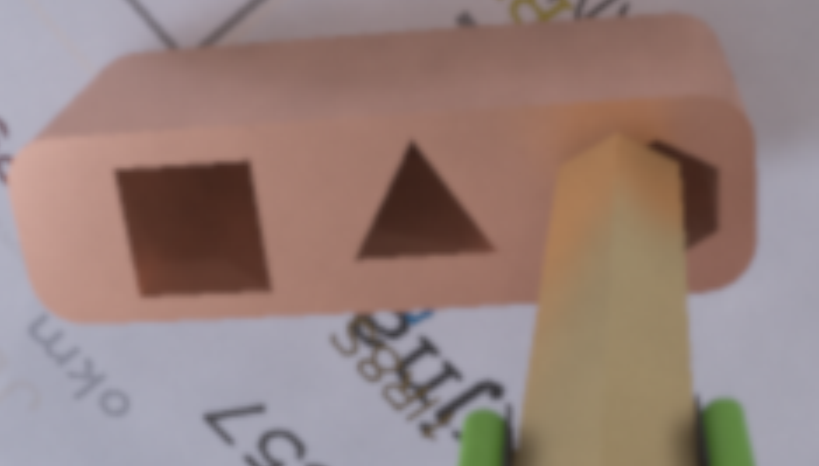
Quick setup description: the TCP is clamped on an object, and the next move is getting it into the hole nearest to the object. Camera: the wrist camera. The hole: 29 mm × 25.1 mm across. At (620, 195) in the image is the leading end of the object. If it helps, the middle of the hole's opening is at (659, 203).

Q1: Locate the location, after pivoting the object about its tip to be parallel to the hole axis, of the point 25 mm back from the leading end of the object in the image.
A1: (624, 246)
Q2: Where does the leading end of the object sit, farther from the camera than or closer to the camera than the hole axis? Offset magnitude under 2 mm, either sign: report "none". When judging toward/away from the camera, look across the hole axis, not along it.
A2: Closer
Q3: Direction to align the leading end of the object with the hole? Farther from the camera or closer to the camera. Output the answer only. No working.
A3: Farther
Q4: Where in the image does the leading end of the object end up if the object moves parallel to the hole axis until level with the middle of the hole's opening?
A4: (619, 193)
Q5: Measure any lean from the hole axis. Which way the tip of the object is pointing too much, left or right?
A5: It points too much to the right.
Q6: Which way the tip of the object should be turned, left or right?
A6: It should be turned to the left.
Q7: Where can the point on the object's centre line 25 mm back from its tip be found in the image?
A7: (618, 246)
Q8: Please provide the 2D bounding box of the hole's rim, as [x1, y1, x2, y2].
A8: [598, 142, 719, 261]
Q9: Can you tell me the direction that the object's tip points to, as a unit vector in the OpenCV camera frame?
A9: [0.07, -0.36, 0.93]
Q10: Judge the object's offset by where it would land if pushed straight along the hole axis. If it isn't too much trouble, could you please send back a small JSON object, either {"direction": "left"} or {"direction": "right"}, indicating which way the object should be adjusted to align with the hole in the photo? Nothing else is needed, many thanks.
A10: {"direction": "right"}
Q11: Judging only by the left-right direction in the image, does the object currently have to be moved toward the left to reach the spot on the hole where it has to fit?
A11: No
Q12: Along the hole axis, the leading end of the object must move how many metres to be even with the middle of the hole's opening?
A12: 0.0007 m
